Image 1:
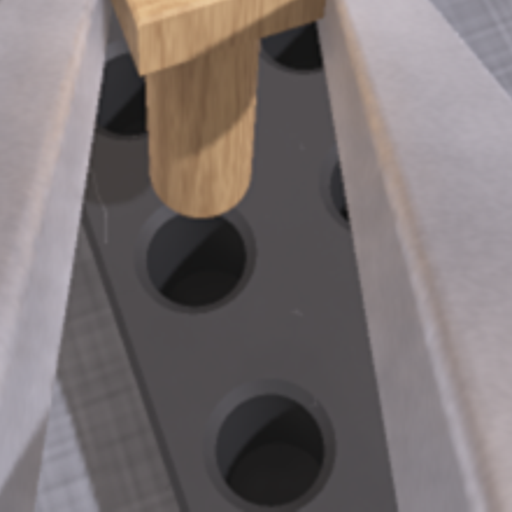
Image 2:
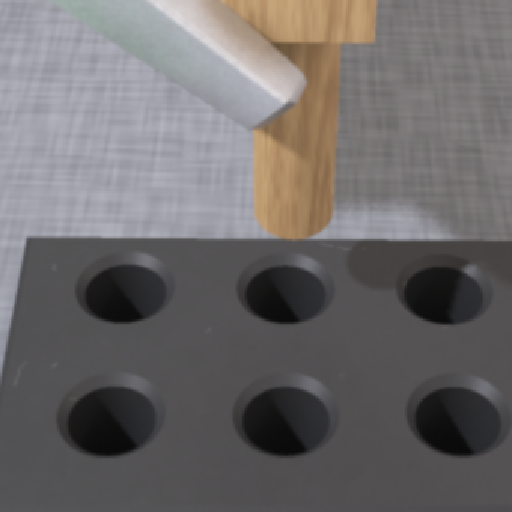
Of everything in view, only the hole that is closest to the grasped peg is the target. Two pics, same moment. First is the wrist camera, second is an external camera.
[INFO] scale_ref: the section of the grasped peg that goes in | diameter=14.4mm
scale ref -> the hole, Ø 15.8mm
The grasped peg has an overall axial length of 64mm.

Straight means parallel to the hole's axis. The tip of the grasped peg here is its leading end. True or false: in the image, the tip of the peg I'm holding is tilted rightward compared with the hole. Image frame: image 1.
False
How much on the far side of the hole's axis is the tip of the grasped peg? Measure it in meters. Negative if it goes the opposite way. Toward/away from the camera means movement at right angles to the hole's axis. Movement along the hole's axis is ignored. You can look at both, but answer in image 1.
0.002
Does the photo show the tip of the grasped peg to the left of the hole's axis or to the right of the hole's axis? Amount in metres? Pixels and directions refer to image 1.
0.003 m right
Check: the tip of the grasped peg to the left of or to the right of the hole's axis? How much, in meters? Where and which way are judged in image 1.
0.003 m right
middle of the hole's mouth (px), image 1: (195, 253)
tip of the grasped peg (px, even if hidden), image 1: (200, 176)
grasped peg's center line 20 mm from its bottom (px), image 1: (201, 108)
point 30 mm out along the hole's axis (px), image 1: (174, 169)
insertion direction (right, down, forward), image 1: [0.09, 0.59, 0.81]
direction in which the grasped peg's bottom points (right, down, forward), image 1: [-0.01, 0.61, 0.79]
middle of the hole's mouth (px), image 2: (285, 287)
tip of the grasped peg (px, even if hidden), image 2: (293, 216)
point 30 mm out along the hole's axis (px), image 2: (288, 173)
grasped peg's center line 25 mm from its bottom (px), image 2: (295, 121)
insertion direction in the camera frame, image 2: [-0.05, 0.75, 0.66]
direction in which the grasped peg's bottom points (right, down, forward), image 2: [-0.04, 0.69, 0.73]
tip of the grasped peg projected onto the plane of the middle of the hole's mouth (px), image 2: (291, 301)
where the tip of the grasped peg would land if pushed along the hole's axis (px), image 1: (213, 239)
